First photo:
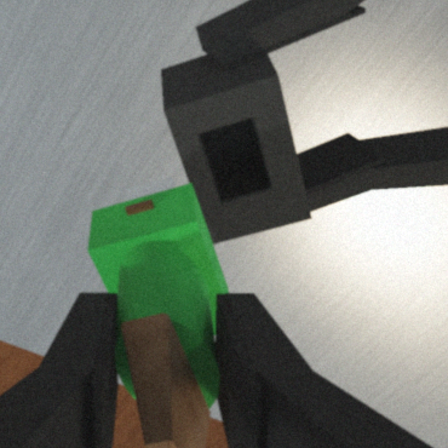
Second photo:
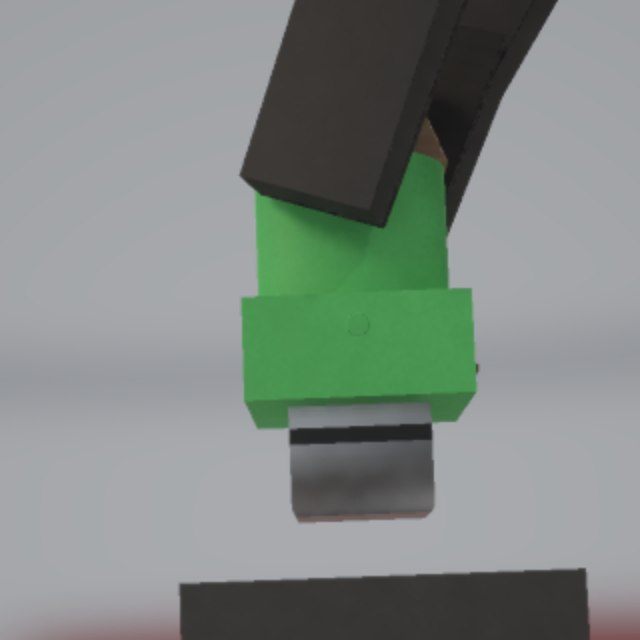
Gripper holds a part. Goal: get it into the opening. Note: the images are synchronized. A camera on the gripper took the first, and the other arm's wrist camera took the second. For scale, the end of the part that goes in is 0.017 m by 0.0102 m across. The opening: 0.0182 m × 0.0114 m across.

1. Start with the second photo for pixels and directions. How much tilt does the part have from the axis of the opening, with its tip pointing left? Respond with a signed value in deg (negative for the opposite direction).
0
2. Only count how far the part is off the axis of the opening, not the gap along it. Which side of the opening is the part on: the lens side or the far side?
the far side
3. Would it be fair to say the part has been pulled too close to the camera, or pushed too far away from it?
pushed
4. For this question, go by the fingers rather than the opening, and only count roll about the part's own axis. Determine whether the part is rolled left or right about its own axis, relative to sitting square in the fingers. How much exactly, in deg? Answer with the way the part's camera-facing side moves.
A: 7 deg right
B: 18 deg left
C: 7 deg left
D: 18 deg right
D
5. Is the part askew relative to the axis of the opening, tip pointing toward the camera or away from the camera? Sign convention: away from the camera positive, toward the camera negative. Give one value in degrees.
0
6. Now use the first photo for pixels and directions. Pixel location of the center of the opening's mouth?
(236, 162)
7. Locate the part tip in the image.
(161, 212)
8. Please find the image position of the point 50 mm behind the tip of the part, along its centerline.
(169, 406)
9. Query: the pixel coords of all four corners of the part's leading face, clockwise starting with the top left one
(127, 188), (171, 176), (193, 235), (151, 246)
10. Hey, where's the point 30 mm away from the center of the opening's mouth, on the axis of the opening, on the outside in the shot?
(257, 247)
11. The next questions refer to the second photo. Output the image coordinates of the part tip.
(362, 517)
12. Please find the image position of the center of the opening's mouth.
(391, 577)
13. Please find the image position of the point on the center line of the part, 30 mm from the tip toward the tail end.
(353, 280)
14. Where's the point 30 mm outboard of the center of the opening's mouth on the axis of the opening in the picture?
(379, 297)
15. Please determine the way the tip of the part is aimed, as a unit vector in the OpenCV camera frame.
[0.04, 1.00, -0.08]
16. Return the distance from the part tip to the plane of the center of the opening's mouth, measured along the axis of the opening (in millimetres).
7.8 mm
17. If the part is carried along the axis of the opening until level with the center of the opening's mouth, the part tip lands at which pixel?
(365, 581)
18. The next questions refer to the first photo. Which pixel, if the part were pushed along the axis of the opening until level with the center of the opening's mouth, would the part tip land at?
(160, 192)
